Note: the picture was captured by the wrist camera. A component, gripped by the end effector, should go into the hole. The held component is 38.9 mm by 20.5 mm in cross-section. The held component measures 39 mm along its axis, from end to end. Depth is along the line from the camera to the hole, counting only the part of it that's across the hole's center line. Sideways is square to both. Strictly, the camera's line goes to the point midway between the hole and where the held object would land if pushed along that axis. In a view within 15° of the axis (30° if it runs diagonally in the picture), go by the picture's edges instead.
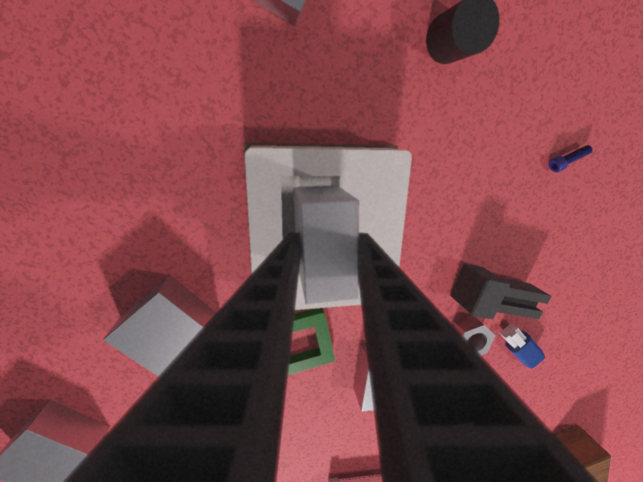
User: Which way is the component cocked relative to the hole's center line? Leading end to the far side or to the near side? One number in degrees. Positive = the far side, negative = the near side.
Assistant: +2

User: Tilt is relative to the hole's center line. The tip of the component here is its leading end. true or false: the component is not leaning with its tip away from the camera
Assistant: false

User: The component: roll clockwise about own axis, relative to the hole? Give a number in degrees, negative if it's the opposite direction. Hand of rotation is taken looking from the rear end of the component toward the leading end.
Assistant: -3

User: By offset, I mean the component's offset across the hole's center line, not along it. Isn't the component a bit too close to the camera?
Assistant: No

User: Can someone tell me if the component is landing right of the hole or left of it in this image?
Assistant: It's landing right of it.

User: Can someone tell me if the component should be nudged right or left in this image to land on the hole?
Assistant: It should be nudged left.

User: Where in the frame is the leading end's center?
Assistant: (316, 226)

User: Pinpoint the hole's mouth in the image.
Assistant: (310, 223)

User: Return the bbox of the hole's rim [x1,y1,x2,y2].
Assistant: [280, 175, 339, 268]

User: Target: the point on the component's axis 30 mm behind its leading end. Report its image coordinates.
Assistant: (327, 246)

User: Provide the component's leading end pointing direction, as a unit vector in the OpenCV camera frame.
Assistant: [-0.17, -0.30, 0.94]

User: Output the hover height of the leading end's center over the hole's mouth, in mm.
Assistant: 0.9 mm

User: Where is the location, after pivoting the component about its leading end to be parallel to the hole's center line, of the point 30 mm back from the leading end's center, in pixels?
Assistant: (328, 248)

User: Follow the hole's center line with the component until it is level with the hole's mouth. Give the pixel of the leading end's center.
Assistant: (316, 225)
